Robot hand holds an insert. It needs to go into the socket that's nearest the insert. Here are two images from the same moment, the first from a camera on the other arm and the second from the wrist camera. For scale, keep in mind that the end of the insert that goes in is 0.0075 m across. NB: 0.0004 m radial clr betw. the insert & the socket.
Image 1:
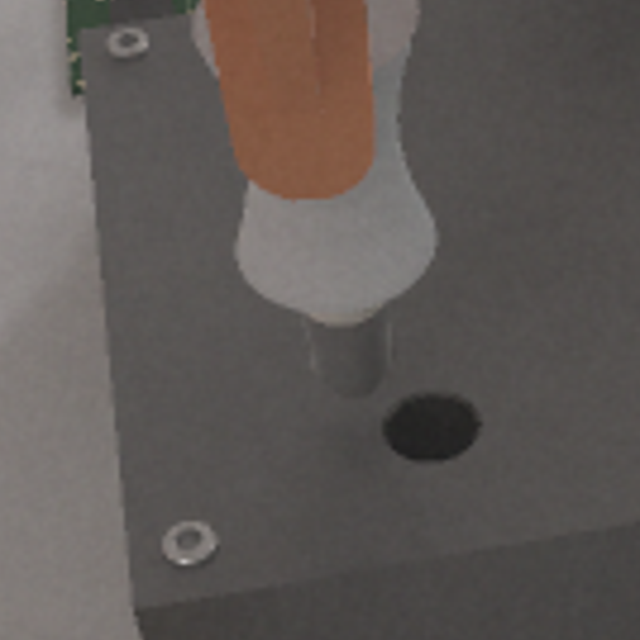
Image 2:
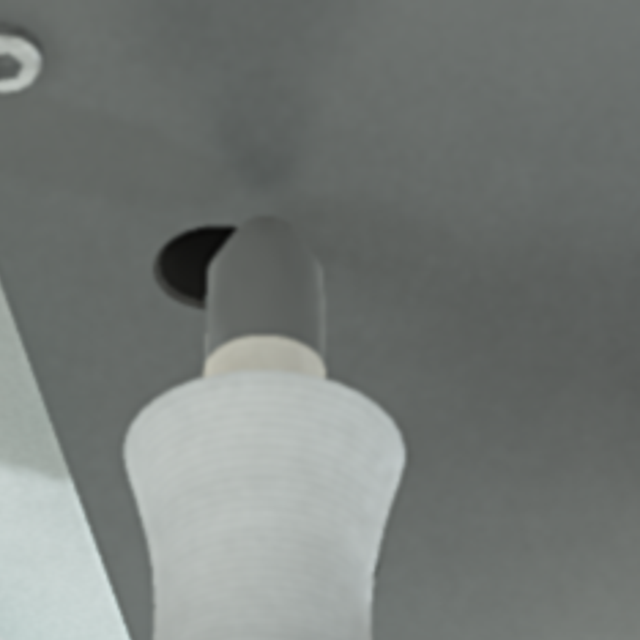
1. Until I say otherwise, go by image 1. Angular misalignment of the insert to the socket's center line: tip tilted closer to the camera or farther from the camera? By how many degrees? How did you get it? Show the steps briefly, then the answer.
Tip at [355, 382]
20 mm back along its center line: [333, 219]
If it were straight, that would be at [333, 213]
The difference has a component of 5.9 px closer to the camera
At about 7.92 px/mm, that's 5.9 / 7.92 = 0.7 mm
Its rear end leans asin(0.7 / 20) = 2° that way, so its tip points farther from the camera
So: farther, 2°

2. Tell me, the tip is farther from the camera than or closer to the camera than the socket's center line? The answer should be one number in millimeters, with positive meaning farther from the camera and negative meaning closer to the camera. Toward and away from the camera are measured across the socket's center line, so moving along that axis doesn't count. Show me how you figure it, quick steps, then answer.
Image 1: tip at [355, 382], socket at [431, 425]
Image 2: tip at [265, 235], socket at [218, 268]
Let g be the gap along the axis, d the offset away from image 1's camera, and s the offset to the right in image 1
s ≈ -6.4 mm
In image 1 it looks 4.5 mm out along the axis: 0.68 g + 0.73 d + 0.02 s = 4.5
In image 2 it looks 3.2 mm across the axis (right is positive): 1.0 d + 0.07 s = 3.2
Solving: g = 2.9 mm, d = 3.6 mm
So: 3.6
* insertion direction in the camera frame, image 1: [0.05, 0.63, 0.77]
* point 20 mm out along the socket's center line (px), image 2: [222, 515]
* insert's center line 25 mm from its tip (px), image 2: [263, 567]
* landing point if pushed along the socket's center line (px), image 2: [264, 203]
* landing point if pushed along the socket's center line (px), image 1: [358, 404]

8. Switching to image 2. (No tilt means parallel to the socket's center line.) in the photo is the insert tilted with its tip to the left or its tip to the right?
right

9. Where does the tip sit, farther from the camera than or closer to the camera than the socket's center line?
closer

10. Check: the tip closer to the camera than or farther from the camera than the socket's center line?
closer
